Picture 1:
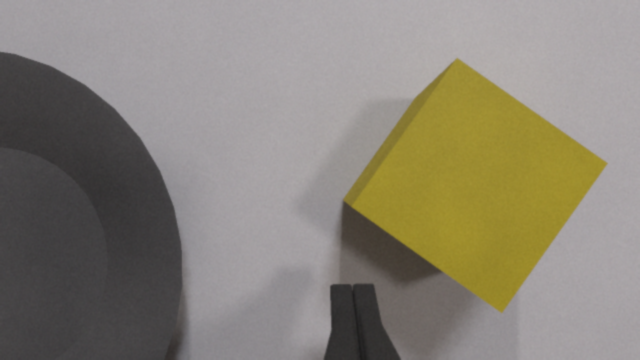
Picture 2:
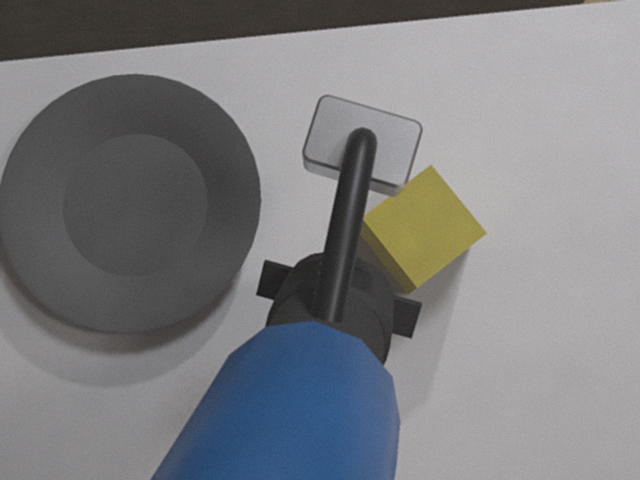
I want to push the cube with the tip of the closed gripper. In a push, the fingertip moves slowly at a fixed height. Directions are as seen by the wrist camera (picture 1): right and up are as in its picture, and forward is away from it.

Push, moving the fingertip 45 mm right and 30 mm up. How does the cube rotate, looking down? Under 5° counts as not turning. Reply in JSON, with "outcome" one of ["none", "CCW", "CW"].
{"outcome": "CCW"}
